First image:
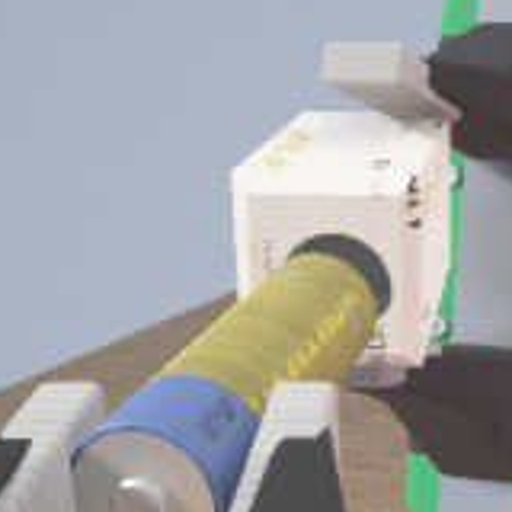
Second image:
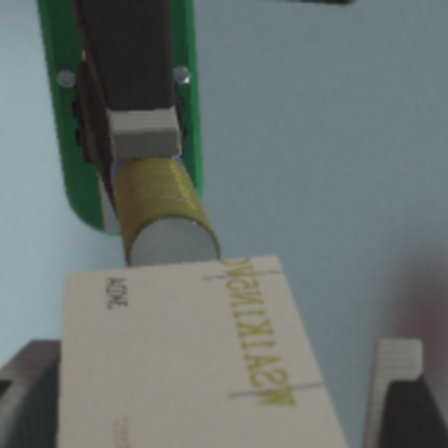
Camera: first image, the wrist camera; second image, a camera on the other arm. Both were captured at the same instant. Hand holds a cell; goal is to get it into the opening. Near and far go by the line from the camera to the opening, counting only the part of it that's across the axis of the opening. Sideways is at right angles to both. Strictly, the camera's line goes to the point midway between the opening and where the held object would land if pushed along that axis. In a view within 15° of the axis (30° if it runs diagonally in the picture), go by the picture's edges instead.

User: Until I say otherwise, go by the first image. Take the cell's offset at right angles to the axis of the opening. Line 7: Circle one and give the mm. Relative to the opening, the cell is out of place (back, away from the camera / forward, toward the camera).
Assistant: Forward, toward the camera, 3.1 mm

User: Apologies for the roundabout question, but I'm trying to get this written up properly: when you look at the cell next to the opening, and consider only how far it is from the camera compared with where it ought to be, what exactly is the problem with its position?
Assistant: It's too close to the camera

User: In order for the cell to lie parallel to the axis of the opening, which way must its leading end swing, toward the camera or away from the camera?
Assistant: Away

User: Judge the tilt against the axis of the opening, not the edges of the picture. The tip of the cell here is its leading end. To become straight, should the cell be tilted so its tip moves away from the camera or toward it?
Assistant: It should be tilted so its tip moves away from the camera.
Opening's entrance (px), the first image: (335, 289)
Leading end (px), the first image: (320, 309)
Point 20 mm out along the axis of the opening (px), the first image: (308, 336)
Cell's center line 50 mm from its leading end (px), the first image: (142, 502)
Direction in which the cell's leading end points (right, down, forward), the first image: [0.21, -0.36, 0.91]
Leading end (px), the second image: (174, 258)
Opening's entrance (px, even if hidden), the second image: (164, 330)
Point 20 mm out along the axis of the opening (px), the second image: (155, 262)
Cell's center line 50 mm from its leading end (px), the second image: (147, 174)
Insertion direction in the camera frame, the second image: [0.29, 0.51, -0.81]
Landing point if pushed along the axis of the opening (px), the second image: (185, 320)
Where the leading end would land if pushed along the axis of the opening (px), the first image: (343, 268)
